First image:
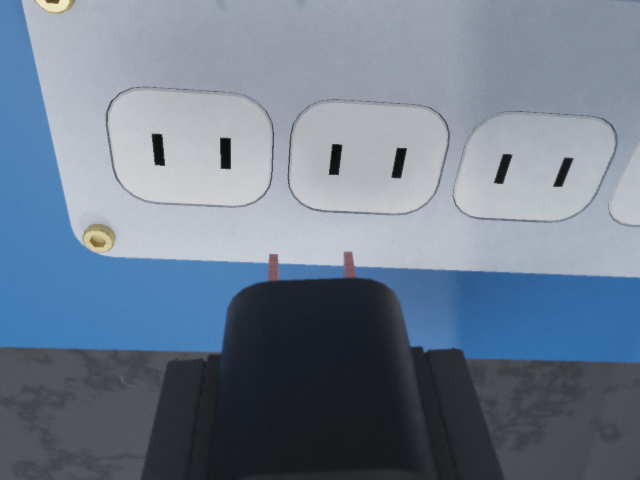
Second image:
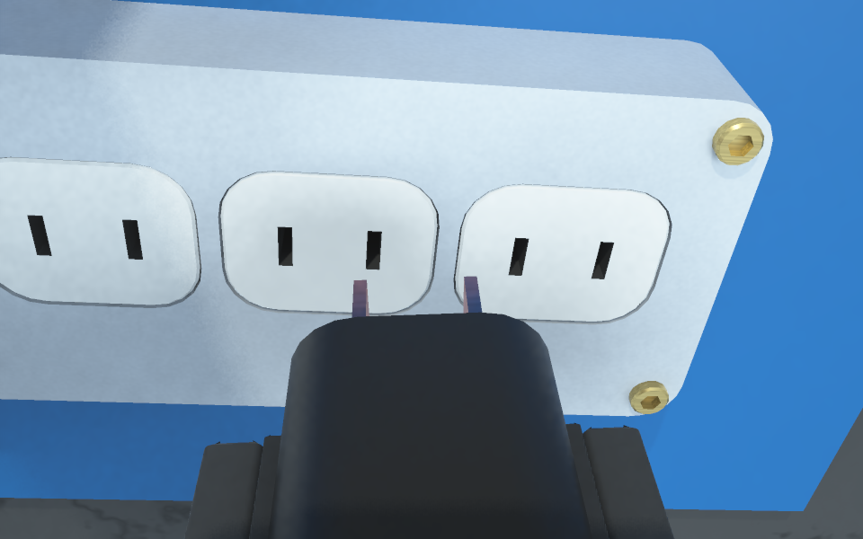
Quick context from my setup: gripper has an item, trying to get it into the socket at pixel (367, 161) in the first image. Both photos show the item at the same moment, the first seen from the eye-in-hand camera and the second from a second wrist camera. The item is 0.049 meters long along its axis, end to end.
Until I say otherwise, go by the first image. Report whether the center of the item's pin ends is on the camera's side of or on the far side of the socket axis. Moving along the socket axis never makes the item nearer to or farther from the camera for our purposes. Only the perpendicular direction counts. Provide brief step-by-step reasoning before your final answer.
The first image: leading end at (311, 265), socket at (367, 161)
The second image: leading end at (415, 297), socket at (329, 248)
Let g be the gap along the axis, d the offset away from the first image's camera, and s the offset to the right in the first image
s ≈ -12.9 mm
In the first image it looks 15.2 mm out along the axis: 0.5 g + 0.86 d + 0.1 s = 15.2
In the second image it looks 4.8 mm out along the axis: 0.58 g - 0.78 d + 0.22 s = 4.8
Solving: g = 21.9 mm, d = 6.5 mm
Final answer: Far side
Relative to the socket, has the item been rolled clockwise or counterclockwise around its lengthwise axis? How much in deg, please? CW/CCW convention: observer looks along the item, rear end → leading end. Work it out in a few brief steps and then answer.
Across its leading end, its midline runs from (270, 267) to (351, 264)
Matched to the socket, that would run from (270, 264) to (351, 267)
So it's rolled about 6° counterclockwise
Final answer: 6° counterclockwise
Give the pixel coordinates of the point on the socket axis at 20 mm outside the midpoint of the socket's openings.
(380, 219)
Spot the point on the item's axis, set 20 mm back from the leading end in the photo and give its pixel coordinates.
(315, 352)
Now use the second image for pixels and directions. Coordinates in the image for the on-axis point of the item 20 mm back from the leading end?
(422, 424)
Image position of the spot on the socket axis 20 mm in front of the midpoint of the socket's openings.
(321, 341)
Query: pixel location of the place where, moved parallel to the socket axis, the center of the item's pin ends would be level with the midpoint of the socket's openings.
(411, 198)
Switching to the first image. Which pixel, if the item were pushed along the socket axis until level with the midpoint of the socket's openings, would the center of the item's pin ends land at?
(307, 197)
